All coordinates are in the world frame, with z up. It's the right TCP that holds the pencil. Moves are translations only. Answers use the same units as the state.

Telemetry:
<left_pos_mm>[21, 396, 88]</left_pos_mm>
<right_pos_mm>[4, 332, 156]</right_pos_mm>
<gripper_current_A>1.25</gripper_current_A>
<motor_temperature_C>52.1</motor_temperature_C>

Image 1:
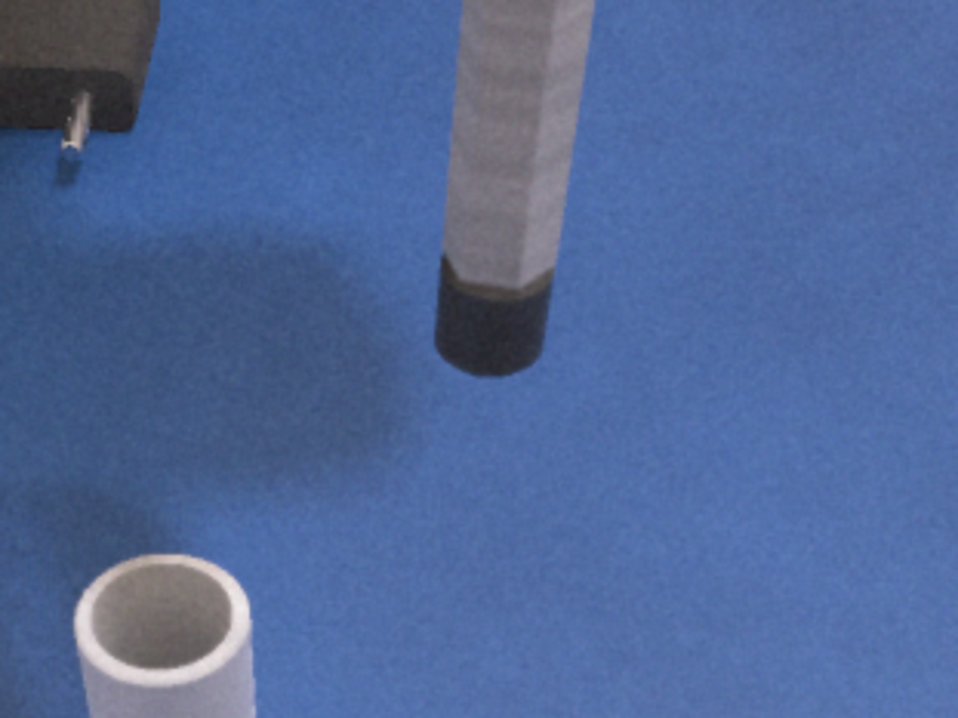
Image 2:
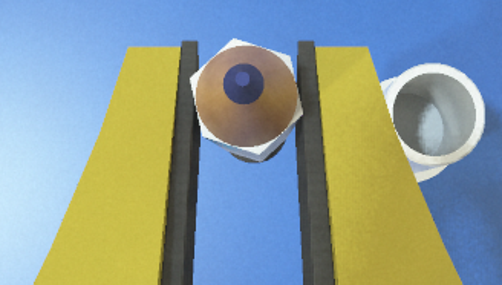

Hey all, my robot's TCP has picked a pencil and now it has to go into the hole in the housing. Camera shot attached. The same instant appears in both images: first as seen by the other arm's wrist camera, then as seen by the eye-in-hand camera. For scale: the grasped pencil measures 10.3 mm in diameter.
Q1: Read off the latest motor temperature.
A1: 52.1 C
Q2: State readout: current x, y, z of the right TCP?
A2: [4, 332, 156]
